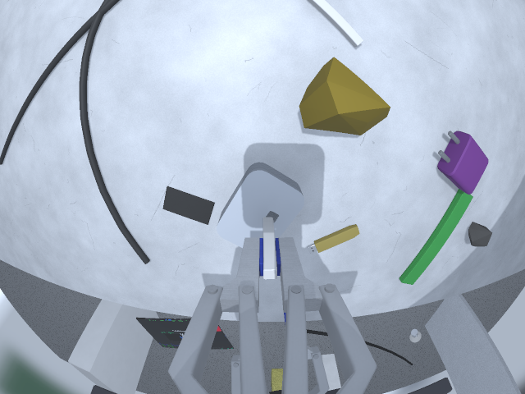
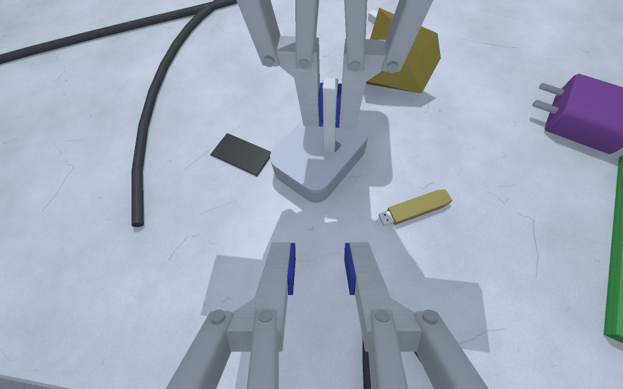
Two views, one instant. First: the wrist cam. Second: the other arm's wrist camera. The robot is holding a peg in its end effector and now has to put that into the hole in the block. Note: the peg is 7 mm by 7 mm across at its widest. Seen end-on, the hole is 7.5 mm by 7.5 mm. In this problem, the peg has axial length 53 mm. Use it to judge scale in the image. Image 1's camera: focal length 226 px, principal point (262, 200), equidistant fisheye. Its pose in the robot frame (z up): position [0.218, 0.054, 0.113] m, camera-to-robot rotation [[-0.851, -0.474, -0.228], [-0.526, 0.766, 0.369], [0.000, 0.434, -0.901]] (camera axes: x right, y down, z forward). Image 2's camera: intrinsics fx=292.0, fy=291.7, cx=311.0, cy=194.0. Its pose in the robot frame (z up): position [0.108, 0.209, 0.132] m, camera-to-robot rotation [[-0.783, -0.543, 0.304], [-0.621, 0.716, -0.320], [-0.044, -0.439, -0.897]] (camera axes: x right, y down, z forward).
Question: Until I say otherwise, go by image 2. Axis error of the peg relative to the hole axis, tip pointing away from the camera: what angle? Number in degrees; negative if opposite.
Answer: 0
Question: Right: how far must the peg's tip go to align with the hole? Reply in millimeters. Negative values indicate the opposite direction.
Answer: 3.0
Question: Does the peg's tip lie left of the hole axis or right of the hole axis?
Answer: Left
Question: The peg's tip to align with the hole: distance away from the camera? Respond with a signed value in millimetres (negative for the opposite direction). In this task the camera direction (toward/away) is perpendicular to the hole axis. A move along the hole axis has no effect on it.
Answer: 2.6
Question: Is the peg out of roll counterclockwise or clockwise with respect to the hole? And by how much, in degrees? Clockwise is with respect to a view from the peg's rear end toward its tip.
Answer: Counterclockwise, 32°
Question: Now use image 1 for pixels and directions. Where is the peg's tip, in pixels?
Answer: (268, 221)
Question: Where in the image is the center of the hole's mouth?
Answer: (272, 217)
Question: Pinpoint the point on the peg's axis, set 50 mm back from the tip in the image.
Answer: (270, 271)
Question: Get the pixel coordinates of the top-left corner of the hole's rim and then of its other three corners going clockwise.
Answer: (270, 210), (279, 215), (273, 223), (264, 218)
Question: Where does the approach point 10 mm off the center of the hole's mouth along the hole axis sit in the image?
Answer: (272, 224)
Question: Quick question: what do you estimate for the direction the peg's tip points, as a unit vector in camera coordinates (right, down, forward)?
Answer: [0.00, -0.43, 0.90]
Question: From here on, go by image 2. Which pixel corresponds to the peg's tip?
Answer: (329, 147)
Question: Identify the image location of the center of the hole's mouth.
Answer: (334, 145)
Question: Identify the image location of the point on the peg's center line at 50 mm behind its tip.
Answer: (330, 87)
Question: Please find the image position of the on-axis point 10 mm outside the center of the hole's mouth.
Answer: (334, 135)
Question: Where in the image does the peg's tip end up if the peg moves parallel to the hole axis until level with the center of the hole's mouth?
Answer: (329, 148)
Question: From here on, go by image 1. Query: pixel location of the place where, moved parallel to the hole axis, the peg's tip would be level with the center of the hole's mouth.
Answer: (268, 220)
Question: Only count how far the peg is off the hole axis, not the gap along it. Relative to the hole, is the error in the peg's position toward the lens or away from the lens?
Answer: Away from the lens
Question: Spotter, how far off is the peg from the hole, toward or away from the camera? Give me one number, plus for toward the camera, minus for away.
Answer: -2.6 mm
